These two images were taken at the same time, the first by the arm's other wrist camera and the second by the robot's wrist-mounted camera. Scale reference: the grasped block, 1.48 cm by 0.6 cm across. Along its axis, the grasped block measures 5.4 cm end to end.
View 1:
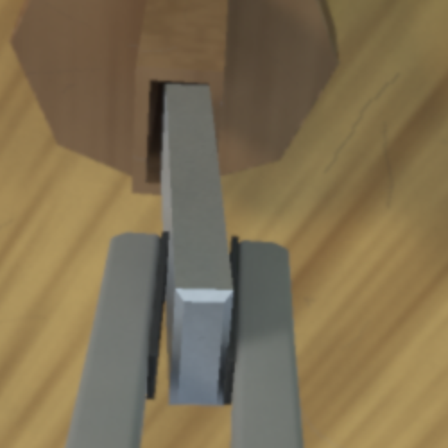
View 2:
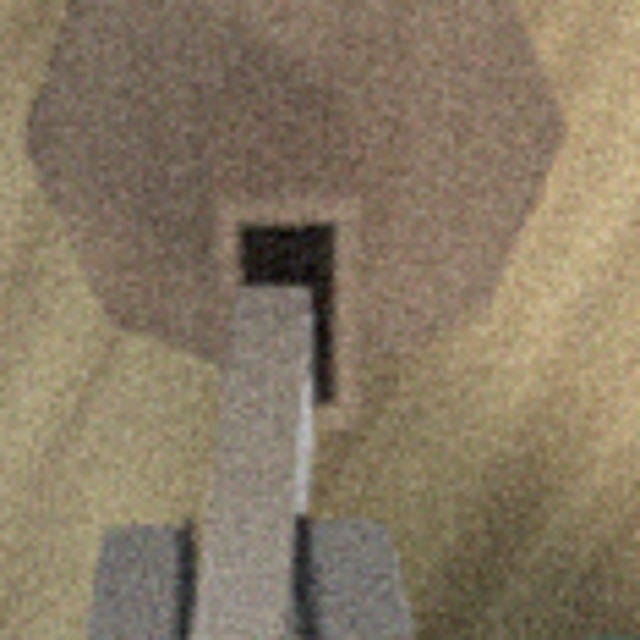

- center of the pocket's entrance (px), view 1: (176, 134)
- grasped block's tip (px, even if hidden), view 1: (184, 130)
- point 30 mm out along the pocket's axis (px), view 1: (163, 256)
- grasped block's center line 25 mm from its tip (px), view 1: (190, 218)
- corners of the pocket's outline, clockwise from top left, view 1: (149, 79), (209, 83), (202, 186), (145, 183)
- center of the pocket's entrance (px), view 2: (288, 316)
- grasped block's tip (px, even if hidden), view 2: (275, 361)
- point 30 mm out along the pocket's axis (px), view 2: (301, 465)
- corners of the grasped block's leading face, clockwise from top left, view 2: (250, 292), (299, 292), (300, 428), (253, 427)
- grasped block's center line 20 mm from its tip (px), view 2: (264, 480)
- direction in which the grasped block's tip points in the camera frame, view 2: [0.04, -0.36, 0.93]
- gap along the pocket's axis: 3.4 mm
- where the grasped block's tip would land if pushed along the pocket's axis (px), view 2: (274, 345)
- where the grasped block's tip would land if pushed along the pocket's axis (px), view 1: (185, 118)
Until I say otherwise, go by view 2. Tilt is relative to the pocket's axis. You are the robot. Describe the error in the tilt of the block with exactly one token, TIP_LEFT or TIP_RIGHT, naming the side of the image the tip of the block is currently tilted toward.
TIP_RIGHT
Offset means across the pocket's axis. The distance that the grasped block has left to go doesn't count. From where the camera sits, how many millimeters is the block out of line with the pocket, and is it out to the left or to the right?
1.4 mm, to the left
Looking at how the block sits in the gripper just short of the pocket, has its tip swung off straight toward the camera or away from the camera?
Its tip has swung 5° toward the camera.
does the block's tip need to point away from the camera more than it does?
yes
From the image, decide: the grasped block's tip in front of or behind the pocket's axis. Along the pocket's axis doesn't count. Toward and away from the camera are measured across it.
behind
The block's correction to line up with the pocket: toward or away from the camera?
Toward
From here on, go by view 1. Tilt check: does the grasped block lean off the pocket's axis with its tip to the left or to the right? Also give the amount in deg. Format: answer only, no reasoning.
4° left
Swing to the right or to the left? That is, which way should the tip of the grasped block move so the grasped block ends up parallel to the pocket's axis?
right
